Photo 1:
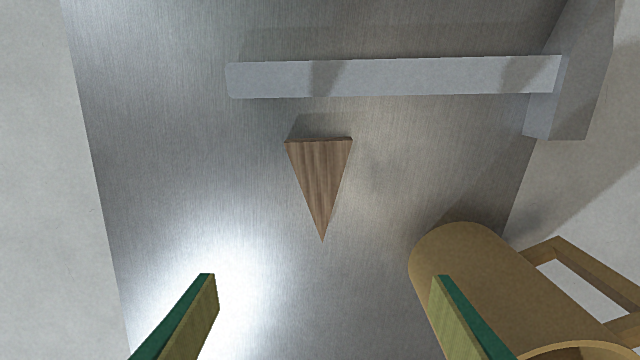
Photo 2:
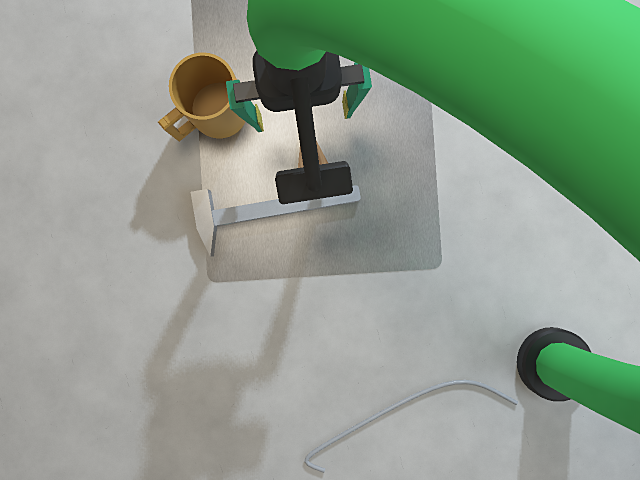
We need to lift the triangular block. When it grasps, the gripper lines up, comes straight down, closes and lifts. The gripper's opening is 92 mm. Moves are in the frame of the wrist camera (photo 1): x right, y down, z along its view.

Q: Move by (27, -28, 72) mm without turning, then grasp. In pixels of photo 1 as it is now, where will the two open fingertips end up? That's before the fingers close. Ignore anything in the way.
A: (295, 208) and (424, 209)

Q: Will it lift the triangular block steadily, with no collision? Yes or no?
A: Yes
